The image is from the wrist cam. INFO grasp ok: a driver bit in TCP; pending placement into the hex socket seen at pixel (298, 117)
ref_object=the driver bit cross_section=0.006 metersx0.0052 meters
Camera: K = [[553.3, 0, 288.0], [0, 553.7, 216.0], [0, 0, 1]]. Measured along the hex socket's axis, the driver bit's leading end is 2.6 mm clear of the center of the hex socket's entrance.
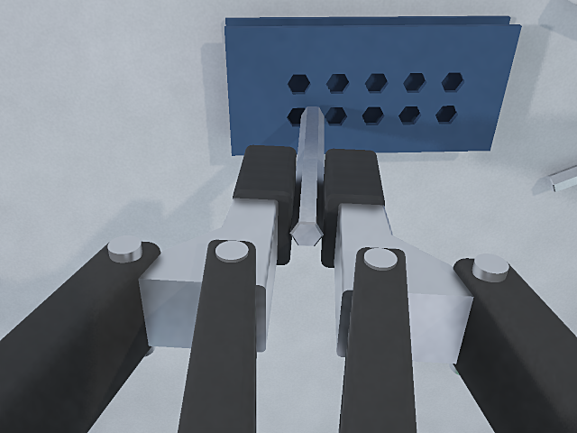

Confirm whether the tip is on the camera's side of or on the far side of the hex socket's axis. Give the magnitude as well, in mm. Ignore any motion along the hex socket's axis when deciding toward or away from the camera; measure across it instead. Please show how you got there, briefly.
Tip at (312, 115), hex socket at (298, 117)
Gap along the axis ≈ 2.6 mm
Pushed straight in, it lands at (311, 111)
Its miss has a component of 3.6 px towards the camera
Scale that way ≈ 3.45 px/mm
Offset = 3.6 / 3.45 = 1.0 mm
So: 1.0 mm to the camera's side
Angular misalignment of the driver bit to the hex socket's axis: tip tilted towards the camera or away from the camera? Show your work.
Tip at (312, 115)
50 mm back along its center line: (307, 218)
If it were straight, that would be at (337, 232)
The difference has a component of 18.0 px towards the camera
At about 4.29 px/mm, that's 18.0 / 4.29 = 4.2 mm
Its rear end leans asin(4.2 / 50) = 5° that way, so its tip points away from the camera
So: away
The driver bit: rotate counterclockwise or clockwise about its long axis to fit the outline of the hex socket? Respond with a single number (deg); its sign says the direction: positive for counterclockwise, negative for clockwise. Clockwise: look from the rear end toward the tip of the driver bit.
1
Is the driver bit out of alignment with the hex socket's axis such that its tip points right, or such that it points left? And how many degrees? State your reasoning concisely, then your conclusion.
Tip at (312, 115)
50 mm back along its center line: (307, 218)
If it were straight, that would be at (337, 232)
The difference has a component of 26.5 px left
At about 5.4 px/mm, that's 26.5 / 5.4 = 4.9 mm
Its rear end leans asin(4.9 / 50) = 6° that way, so its tip points right
So: 6° right
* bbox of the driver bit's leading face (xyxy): [301, 105, 323, 124]
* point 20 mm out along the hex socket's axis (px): (304, 154)
